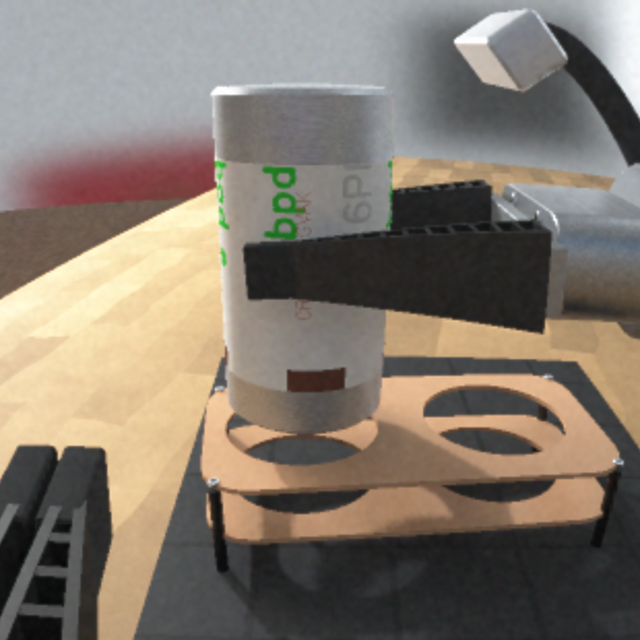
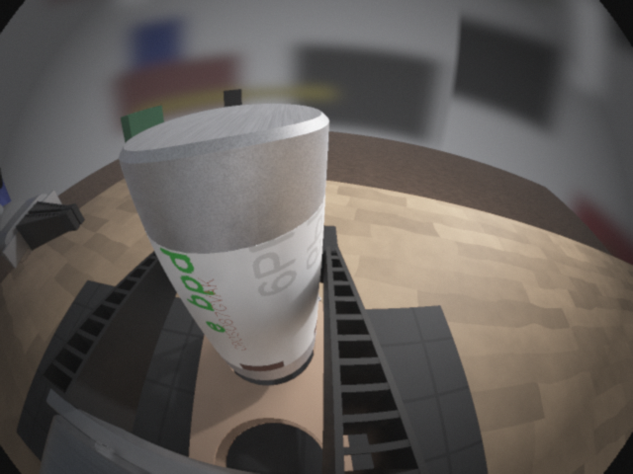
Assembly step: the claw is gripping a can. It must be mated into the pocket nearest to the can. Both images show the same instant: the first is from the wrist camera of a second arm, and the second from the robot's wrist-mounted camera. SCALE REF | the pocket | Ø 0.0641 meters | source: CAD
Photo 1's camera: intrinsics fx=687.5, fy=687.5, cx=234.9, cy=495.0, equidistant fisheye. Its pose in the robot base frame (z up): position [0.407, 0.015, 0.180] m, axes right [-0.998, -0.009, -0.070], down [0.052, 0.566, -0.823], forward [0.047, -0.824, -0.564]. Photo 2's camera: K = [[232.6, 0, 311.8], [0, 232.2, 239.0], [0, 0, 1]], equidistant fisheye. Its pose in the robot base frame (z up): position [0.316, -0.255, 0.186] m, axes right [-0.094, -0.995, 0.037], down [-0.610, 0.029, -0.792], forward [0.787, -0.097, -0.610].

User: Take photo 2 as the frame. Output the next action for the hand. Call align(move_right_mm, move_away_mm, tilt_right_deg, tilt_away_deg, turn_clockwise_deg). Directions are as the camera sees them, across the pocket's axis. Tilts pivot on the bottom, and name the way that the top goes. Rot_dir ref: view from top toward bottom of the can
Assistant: align(0.4, 1.2, 1, 1, 0)
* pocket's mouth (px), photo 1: [301, 424]
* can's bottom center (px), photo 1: [304, 398]
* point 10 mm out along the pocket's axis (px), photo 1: [301, 403]
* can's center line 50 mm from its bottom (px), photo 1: [304, 281]
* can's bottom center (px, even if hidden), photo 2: [265, 334]
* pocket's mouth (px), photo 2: [268, 341]
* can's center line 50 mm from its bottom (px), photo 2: [251, 285]
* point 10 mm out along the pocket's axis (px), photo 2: [266, 334]
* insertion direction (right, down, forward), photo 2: [-0.04, 0.79, 0.61]
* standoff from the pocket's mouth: 12 mm
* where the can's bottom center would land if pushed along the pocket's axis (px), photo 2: [268, 343]
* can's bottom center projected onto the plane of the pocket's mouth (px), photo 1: [304, 424]
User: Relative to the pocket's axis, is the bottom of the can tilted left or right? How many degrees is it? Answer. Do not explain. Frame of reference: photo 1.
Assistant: left, 2°
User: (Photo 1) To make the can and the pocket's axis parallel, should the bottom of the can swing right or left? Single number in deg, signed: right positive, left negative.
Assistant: 2
